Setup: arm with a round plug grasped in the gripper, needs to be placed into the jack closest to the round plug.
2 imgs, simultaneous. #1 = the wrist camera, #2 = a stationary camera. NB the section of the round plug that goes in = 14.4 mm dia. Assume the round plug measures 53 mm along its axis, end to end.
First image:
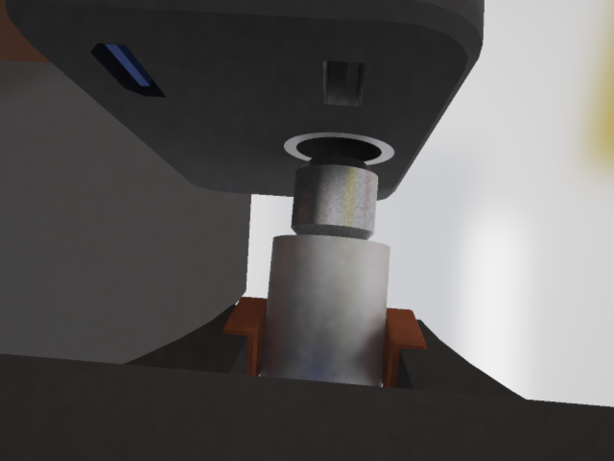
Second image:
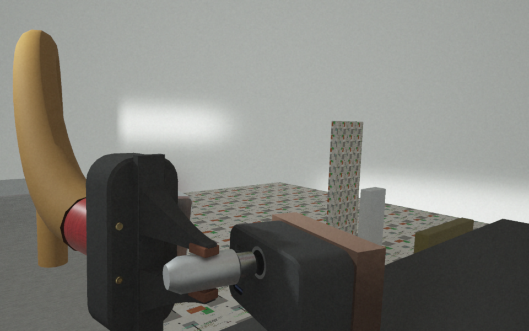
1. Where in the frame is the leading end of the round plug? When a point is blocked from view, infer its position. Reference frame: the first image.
[337, 163]
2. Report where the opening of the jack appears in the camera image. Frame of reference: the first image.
[338, 150]
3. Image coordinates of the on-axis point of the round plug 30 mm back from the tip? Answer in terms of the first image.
[323, 338]
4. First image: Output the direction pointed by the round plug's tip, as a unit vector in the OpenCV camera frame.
[0.09, -0.99, 0.13]
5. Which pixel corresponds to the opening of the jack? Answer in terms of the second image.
[258, 262]
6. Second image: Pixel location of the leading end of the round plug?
[254, 263]
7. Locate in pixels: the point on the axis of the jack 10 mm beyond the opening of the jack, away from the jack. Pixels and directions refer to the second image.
[243, 264]
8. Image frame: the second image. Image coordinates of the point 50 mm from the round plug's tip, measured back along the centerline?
[171, 276]
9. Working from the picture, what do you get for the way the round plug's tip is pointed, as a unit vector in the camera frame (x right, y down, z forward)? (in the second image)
[0.88, -0.03, 0.48]
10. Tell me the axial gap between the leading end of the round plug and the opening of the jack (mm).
2.5 mm
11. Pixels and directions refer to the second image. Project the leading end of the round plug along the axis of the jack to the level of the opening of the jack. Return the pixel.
[258, 262]
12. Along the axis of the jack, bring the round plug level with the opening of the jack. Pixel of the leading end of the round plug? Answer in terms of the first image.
[338, 150]
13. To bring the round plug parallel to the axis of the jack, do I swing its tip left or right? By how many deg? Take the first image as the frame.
0 deg
